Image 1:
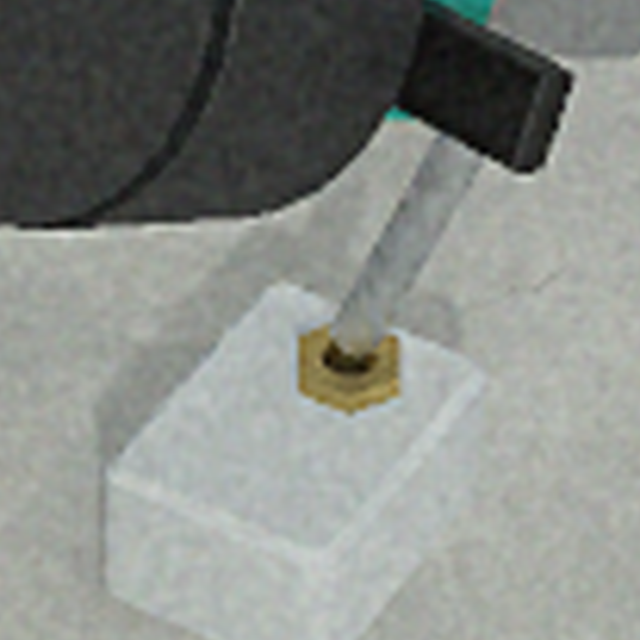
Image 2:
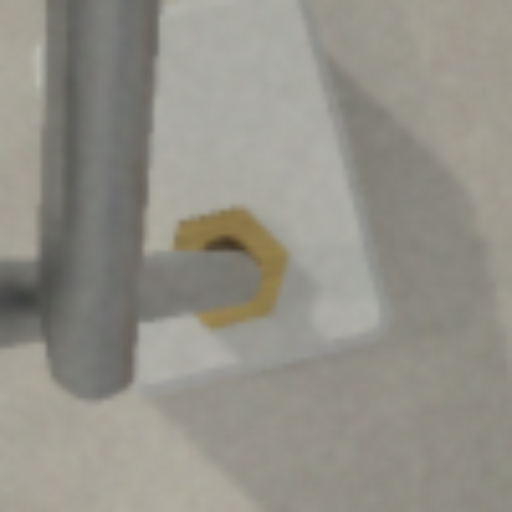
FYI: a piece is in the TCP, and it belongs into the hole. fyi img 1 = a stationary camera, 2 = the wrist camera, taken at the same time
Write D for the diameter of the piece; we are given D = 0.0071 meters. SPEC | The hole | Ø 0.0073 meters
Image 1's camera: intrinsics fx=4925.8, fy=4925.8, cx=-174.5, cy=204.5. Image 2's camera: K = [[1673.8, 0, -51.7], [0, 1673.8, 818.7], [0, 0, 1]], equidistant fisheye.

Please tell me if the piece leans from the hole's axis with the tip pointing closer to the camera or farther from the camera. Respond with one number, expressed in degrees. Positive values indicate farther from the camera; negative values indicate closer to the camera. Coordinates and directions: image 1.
13

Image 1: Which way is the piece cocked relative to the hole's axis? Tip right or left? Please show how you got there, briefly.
Tip at (355, 334)
30 mm back along its center line: (422, 215)
If it were straight, that would be at (366, 169)
The difference has a component of 58.8 px right
At about 7.49 px/mm, that's 58.8 / 7.49 = 7.9 mm
Its tail end leans asin(7.9 / 30) = 15° that way, so its tip points left
=> Left

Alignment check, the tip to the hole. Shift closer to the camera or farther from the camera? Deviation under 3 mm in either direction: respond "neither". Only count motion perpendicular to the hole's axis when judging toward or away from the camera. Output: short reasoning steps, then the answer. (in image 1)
Tip at (355, 334), hole at (349, 356)
Gap along the axis ≈ 3.1 mm
Pushed straight in, it lands at (353, 351)
Its miss has a component of 5.3 px farther from the camera
Scale that way ≈ 4.85 px/mm
Offset = 5.3 / 4.85 = 1.1 mm
=> neither

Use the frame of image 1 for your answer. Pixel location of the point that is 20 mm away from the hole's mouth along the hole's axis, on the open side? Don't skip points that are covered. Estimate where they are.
(356, 248)

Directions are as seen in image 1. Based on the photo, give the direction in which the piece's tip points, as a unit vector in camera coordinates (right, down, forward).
[-0.21, 0.55, 0.81]

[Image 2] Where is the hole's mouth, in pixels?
(227, 268)

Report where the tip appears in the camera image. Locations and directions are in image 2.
(232, 278)

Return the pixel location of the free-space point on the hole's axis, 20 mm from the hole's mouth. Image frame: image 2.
(246, 270)

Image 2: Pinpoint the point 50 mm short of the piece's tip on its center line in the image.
(109, 291)

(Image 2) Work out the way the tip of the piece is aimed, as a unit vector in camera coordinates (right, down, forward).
[0.39, -0.33, 0.86]

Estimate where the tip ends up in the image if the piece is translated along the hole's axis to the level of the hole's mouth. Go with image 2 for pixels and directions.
(229, 277)
